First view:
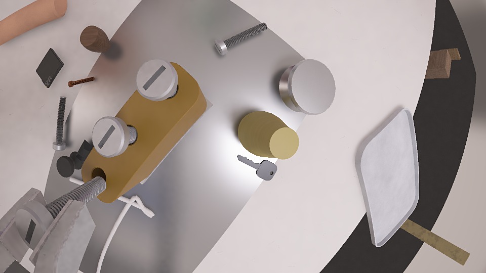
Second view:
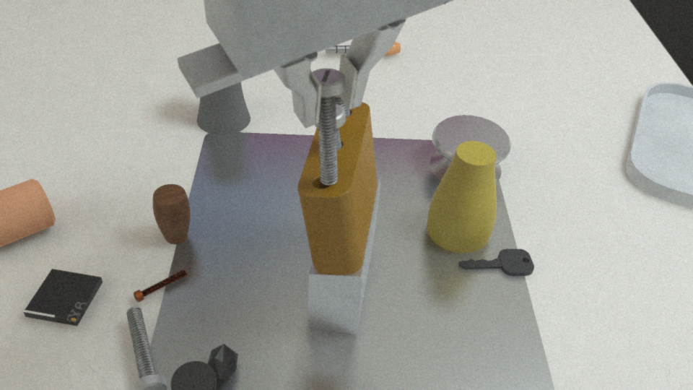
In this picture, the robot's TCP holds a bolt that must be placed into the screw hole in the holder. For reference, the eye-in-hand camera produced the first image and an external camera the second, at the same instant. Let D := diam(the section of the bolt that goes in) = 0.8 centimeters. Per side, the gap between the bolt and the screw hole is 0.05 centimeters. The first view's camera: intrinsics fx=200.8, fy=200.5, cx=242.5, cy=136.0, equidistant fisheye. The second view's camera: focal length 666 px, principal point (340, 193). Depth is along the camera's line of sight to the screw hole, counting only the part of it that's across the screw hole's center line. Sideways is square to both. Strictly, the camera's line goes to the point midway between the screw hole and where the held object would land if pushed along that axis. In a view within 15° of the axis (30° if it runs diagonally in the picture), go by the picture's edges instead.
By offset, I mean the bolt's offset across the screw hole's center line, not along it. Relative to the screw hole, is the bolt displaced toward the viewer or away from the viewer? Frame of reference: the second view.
Toward the viewer

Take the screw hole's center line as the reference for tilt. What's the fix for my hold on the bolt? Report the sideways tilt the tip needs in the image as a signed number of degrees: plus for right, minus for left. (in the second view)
6.0°

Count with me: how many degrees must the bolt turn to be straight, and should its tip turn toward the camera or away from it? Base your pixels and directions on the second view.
2.4 degrees, away from the camera.

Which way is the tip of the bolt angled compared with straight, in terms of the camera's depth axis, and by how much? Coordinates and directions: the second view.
Toward the camera, 2.4°

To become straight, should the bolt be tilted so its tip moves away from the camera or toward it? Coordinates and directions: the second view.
It should be tilted so its tip moves away from the camera.

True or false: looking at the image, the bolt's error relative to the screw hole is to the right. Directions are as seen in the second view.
True

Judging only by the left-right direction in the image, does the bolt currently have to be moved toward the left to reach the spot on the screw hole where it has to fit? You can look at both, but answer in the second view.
Yes
